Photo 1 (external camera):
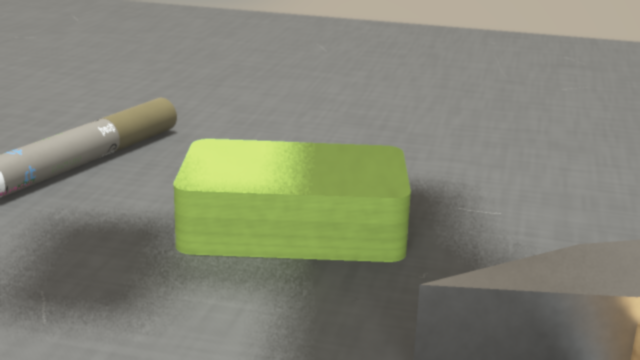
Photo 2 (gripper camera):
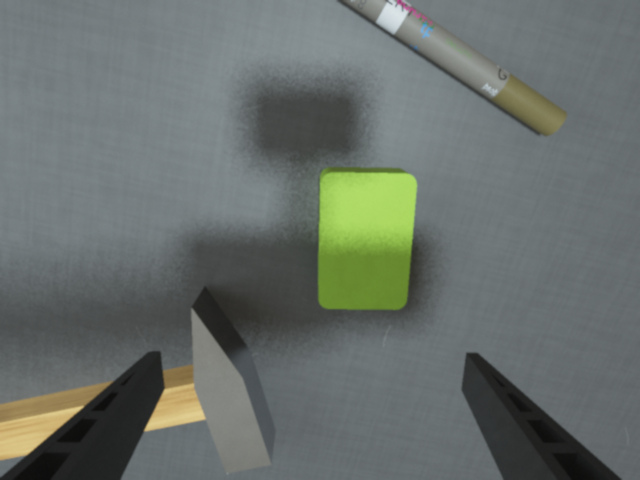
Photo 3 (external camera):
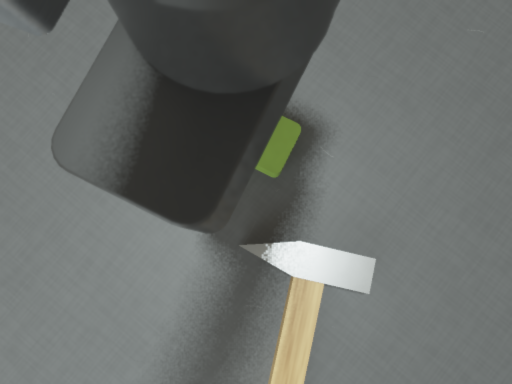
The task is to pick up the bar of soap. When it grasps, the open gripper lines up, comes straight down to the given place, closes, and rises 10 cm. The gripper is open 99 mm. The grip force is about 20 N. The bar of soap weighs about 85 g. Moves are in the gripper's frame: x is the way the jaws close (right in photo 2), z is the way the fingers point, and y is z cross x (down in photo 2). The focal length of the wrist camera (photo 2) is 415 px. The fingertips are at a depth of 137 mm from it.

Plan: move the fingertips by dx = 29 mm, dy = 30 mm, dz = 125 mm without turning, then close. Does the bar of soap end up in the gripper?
Yes
